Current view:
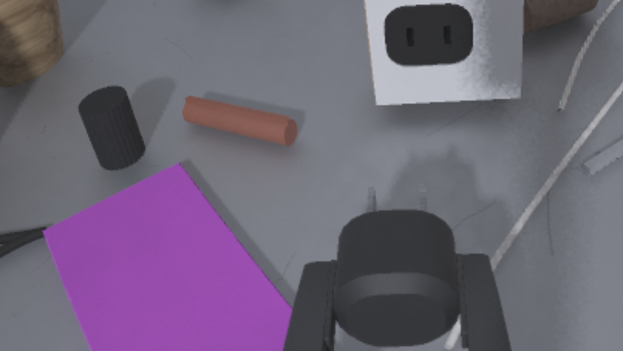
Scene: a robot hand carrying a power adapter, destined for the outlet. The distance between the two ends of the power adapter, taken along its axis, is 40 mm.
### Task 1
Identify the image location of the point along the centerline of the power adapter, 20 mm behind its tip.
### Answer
x=396, y=252
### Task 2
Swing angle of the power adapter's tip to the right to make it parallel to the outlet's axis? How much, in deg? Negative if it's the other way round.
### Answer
0
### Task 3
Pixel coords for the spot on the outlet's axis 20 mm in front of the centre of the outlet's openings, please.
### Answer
x=430, y=65
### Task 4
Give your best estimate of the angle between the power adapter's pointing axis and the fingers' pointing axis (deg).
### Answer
0
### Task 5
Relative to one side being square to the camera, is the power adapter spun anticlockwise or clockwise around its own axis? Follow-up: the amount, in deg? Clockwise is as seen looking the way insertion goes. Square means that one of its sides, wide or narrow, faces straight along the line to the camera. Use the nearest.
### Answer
5 degrees anticlockwise
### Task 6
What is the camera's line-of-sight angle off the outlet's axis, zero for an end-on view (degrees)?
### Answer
28
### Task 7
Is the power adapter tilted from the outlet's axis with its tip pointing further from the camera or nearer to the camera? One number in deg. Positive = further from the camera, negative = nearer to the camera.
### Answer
0
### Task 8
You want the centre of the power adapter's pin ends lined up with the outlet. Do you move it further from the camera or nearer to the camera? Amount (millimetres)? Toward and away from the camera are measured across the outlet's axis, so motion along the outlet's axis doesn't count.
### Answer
1 mm nearer
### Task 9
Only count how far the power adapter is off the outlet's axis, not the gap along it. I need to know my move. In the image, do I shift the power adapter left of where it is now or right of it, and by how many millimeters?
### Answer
Right of it, 9 mm
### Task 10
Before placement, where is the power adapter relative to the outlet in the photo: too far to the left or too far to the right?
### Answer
It's too far to the left.
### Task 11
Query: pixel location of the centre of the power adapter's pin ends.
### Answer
x=397, y=194
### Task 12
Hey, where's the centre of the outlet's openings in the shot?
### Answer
x=428, y=36
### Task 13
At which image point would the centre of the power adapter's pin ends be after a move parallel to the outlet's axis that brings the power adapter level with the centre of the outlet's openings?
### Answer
x=401, y=38
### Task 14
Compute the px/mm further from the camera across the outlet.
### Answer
2.6
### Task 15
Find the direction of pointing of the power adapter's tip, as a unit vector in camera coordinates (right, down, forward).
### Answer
[-0.04, -0.67, 0.74]
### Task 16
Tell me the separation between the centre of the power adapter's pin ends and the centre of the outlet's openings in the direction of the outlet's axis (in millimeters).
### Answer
81
